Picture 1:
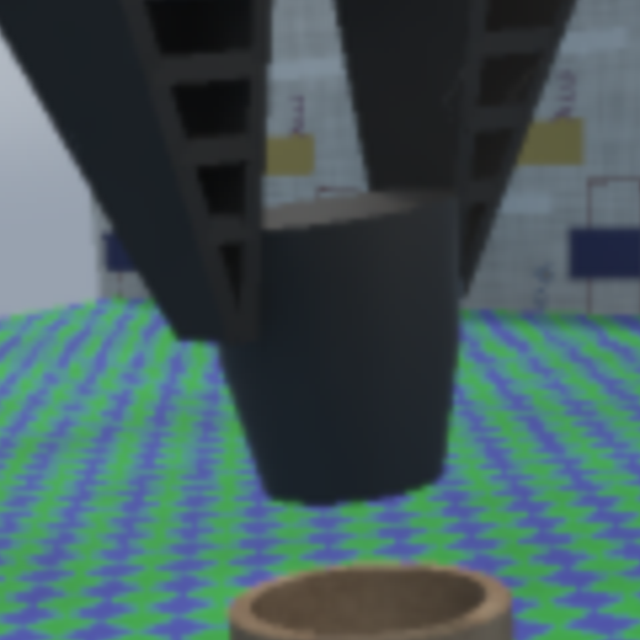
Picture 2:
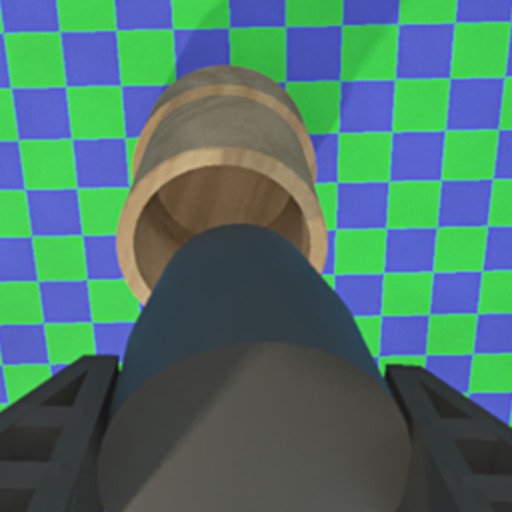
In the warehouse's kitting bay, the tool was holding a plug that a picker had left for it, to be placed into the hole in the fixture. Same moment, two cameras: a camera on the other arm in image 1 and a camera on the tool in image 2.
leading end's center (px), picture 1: x=353, y=480
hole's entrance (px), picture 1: x=368, y=598
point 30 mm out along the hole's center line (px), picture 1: x=353, y=346
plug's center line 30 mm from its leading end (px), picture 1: x=325, y=217
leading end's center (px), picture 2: x=237, y=292
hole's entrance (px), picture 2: x=222, y=247
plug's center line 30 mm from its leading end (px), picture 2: x=255, y=466
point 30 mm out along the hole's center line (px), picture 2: x=218, y=370
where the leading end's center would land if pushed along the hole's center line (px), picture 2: x=236, y=242
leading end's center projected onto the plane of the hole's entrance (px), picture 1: x=361, y=604
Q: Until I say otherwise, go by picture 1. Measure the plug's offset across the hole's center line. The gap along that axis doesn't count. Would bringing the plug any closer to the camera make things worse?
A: Yes
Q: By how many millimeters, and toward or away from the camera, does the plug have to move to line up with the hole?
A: 2 mm away from the camera.
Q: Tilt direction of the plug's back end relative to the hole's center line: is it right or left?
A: left
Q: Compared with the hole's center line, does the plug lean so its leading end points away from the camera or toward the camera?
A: away
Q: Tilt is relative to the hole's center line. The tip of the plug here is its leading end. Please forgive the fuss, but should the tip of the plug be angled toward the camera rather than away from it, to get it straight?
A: Yes
